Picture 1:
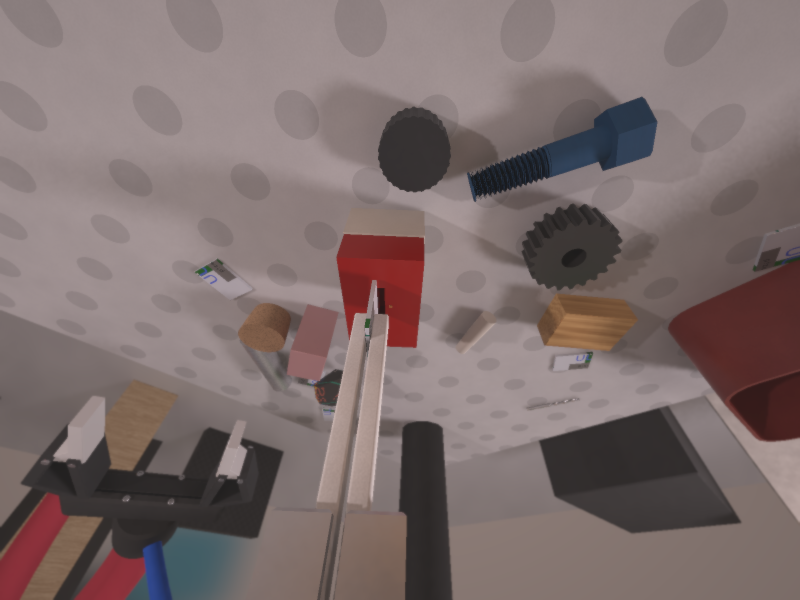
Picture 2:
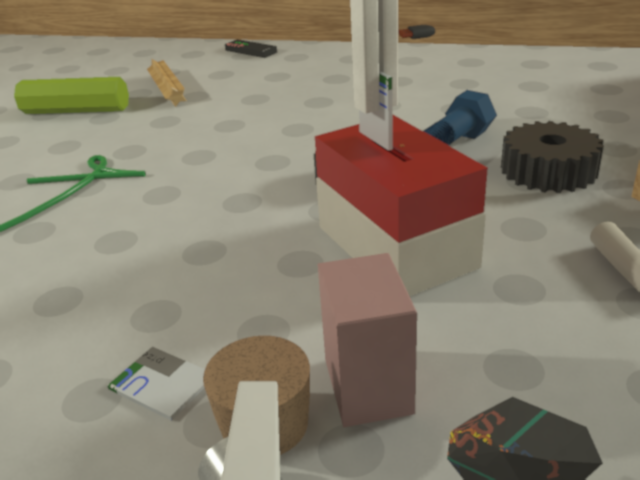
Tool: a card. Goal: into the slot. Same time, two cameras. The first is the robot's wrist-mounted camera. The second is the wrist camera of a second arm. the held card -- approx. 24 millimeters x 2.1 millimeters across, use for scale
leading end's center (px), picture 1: [375, 296]
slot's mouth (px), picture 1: [381, 306]
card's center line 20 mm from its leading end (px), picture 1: [371, 325]
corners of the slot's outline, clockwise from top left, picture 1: [376, 288], [384, 288], [385, 321], [378, 321]
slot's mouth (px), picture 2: [391, 149]
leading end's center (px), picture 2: [375, 140]
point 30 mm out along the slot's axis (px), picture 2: [391, 82]
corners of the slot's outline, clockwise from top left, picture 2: [371, 140], [379, 137], [412, 158], [404, 161]
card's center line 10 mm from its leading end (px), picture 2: [375, 119]
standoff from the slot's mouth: 2 mm
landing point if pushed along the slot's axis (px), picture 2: [375, 143]
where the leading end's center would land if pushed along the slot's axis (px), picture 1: [375, 294]

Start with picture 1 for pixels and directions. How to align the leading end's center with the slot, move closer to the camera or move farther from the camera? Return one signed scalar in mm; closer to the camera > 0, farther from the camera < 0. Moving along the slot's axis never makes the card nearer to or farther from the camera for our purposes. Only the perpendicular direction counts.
-8

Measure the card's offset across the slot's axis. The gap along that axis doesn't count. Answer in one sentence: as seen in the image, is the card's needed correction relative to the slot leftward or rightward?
Its needed correction is rightward.

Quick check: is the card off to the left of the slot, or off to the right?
It's off to the left.

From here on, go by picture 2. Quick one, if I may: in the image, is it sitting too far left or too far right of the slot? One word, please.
left

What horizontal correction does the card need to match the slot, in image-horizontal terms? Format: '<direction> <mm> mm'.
right 7 mm
